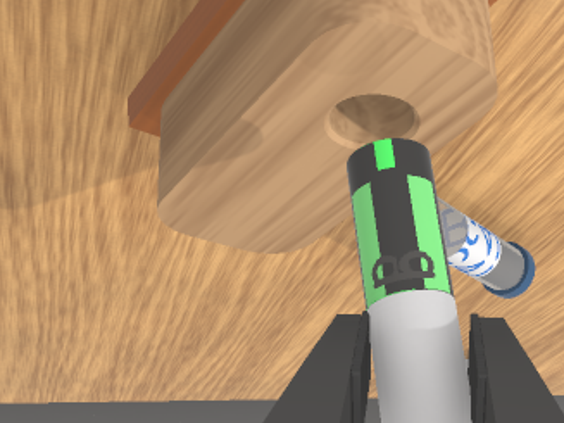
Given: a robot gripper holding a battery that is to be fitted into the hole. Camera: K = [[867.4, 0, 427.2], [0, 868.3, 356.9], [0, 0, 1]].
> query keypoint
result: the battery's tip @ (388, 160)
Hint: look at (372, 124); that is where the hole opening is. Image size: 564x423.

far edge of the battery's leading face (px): (388, 181)
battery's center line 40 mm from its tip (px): (422, 385)
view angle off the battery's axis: 60 deg
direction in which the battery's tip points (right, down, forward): [-0.15, -0.94, 0.30]
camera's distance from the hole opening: 16.5 cm
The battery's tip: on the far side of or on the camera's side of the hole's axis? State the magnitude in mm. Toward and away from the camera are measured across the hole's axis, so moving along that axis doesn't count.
camera's side, 8 mm
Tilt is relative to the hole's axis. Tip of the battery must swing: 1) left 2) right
2
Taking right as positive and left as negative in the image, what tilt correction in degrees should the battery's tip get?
5°
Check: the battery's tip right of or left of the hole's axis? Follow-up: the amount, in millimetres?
right, 2 mm
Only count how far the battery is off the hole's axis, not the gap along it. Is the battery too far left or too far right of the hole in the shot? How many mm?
Right, 2 mm
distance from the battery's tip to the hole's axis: 9 mm
